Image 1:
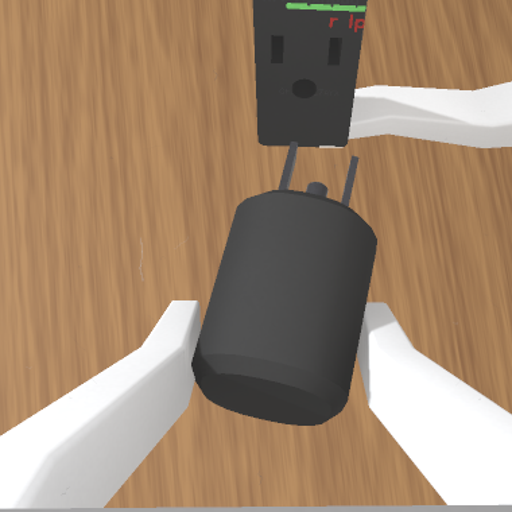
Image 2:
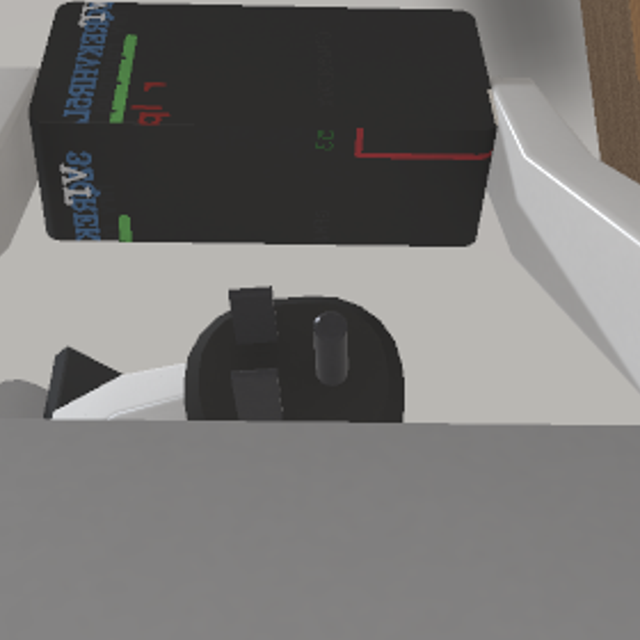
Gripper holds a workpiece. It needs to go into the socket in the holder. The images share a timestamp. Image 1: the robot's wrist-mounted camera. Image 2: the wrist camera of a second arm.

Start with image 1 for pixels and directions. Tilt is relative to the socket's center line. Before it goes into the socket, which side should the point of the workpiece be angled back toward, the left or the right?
It should be angled back toward the left.

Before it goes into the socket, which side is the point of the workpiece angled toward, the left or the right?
It's angled toward the right.

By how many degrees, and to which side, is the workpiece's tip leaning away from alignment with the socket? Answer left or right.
12 degrees, right

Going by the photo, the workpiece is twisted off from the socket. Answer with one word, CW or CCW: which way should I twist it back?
CCW

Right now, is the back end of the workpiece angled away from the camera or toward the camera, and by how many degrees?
Away from the camera, 3 degrees

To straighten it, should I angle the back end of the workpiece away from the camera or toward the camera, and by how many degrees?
Toward the camera, 3 degrees

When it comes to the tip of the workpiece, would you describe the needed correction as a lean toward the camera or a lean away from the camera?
Away

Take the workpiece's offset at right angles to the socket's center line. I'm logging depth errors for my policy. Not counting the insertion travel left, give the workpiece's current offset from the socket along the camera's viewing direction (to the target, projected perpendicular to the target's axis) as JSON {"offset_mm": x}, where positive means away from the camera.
{"offset_mm": 4.0}

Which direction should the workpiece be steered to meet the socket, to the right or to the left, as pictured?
It should be steered to the left.
